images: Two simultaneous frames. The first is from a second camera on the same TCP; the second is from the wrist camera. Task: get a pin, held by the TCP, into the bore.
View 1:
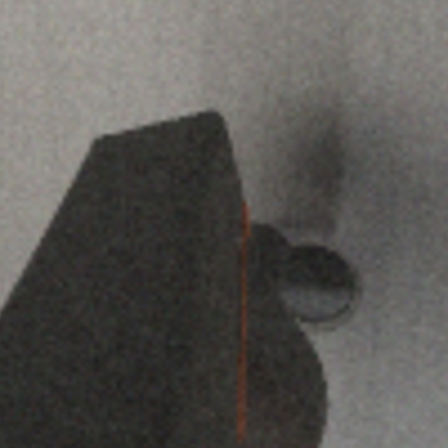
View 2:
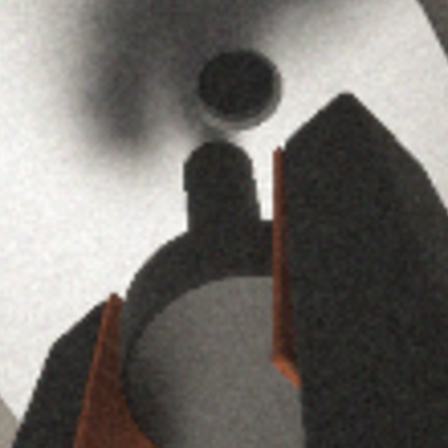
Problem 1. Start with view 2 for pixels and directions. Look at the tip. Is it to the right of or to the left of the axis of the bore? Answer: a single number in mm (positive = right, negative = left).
-2.5

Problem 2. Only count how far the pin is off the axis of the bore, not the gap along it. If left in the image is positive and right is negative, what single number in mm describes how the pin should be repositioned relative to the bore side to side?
-2.5 mm

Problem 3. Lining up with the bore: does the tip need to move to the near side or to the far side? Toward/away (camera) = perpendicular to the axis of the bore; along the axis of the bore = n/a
near side

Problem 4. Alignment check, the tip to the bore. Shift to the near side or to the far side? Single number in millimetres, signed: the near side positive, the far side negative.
5.3
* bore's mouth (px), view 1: (311, 287)
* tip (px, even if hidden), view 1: (257, 254)
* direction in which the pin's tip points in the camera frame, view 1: [0.16, -0.25, 0.95]
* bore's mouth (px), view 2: (236, 90)
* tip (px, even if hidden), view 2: (217, 167)
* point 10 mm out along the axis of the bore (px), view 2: (244, 145)
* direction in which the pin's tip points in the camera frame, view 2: [-0.11, -0.36, 0.93]
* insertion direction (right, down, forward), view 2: [-0.09, -0.37, 0.92]
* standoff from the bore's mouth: 4.0 mm
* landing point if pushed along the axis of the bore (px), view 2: (215, 144)
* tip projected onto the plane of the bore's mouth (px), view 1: (265, 235)
